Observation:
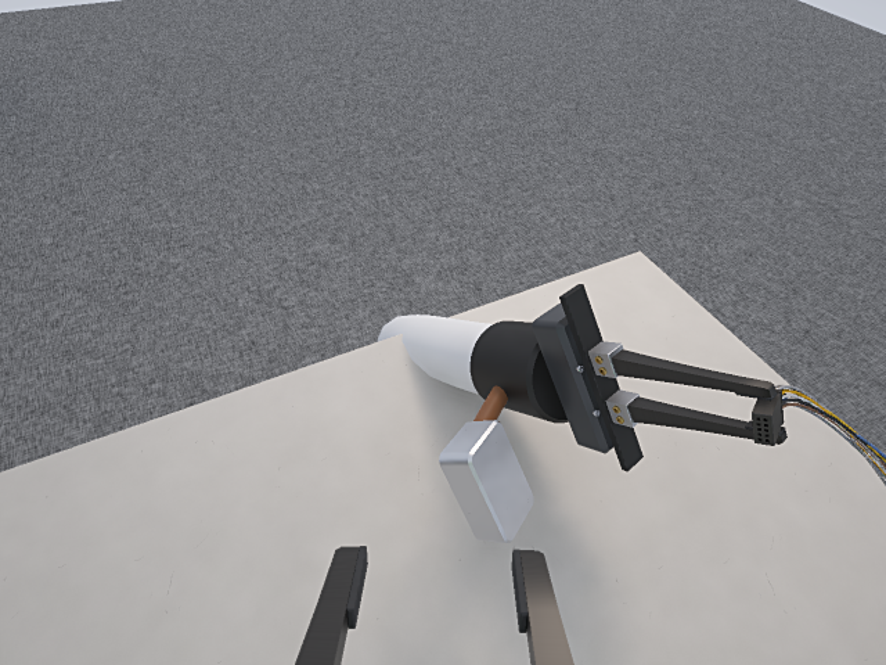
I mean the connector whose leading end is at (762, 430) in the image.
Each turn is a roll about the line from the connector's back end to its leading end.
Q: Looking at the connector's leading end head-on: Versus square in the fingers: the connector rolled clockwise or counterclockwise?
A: Clockwise
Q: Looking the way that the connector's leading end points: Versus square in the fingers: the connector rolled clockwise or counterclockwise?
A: Counterclockwise
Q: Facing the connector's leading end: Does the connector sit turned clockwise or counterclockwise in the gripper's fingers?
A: Clockwise
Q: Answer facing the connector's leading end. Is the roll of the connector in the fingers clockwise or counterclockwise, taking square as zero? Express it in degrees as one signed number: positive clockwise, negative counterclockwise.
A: 8
